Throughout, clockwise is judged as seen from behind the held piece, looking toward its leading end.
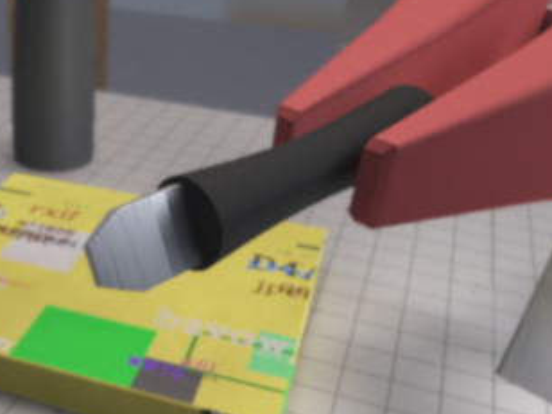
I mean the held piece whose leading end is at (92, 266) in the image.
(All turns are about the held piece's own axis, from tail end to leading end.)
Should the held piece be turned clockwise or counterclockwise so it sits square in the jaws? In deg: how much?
Counterclockwise, 27 deg
